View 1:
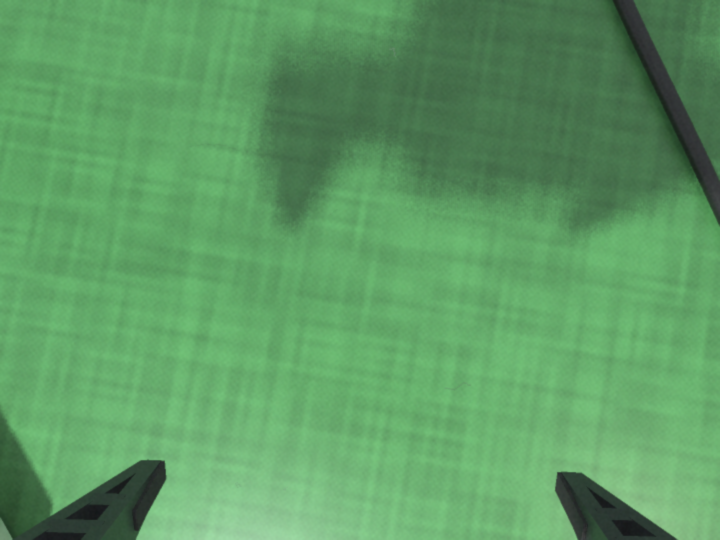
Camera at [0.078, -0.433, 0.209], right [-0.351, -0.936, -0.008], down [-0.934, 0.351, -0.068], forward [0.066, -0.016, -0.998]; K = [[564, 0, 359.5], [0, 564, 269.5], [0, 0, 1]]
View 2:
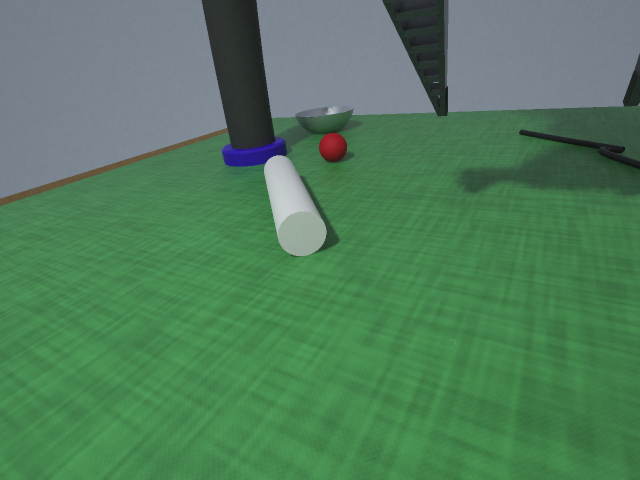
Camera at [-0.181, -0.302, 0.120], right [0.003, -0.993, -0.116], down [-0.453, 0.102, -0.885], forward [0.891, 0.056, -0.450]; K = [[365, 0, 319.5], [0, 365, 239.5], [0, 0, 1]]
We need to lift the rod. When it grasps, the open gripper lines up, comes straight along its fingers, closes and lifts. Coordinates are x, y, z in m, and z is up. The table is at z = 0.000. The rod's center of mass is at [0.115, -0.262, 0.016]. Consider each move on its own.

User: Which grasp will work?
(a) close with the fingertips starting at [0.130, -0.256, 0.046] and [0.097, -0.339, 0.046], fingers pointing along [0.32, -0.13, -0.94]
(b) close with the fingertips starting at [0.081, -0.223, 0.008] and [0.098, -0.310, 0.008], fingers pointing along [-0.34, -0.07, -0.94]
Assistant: (b)
